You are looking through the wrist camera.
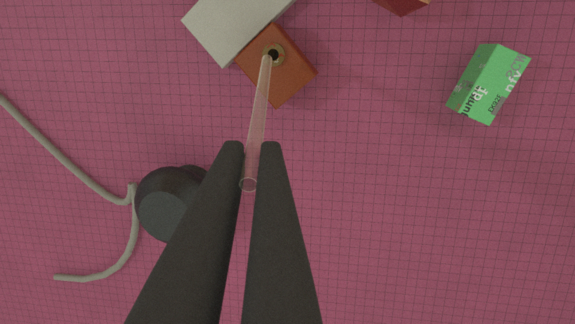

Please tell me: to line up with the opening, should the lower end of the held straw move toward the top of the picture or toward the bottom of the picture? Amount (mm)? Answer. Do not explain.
up, 2.6 mm

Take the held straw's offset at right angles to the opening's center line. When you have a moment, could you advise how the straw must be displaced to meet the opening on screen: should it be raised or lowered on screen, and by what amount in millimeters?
Raised, 2.6 mm

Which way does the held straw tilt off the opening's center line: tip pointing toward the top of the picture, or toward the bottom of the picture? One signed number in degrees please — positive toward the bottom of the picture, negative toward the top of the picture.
-17

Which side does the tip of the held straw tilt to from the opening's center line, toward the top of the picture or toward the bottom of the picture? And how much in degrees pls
up, 17 deg
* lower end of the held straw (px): [267, 59]
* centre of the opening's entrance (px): [273, 54]
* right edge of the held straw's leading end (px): [272, 59]
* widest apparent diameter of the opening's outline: 12 px
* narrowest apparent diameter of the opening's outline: 11 px
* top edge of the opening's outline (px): [273, 48]
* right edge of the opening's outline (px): [278, 54]
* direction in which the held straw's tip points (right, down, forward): [0.01, -0.57, 0.82]

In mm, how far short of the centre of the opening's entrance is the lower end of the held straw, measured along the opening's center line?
Hard to tell when looking along the axis: roughly 8 to 35 mm. A look from the side would help.
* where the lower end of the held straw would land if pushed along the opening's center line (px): [273, 58]
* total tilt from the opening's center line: 19 deg
